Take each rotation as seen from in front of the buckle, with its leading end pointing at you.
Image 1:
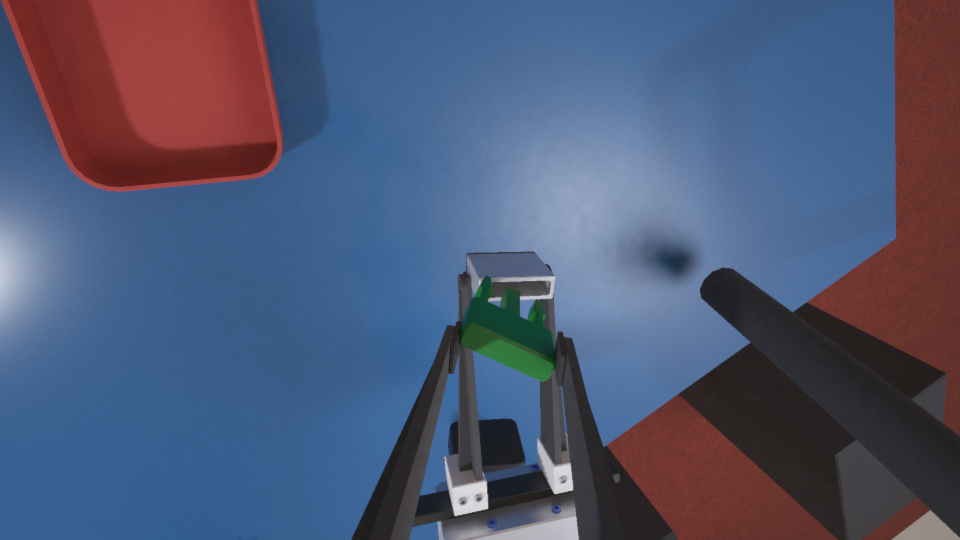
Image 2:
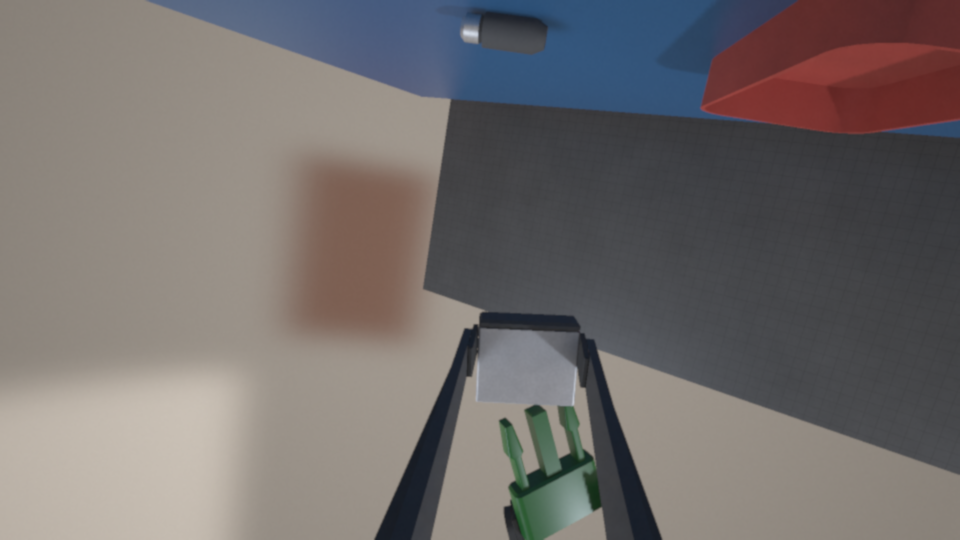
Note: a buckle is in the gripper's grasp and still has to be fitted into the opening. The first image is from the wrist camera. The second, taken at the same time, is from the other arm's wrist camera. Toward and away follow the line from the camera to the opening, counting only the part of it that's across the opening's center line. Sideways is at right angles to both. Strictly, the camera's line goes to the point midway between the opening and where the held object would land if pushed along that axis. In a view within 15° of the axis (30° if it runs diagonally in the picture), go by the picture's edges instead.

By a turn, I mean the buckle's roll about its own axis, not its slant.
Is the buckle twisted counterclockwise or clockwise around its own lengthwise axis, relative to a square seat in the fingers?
counterclockwise
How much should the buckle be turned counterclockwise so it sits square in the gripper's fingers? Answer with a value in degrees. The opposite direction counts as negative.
-21
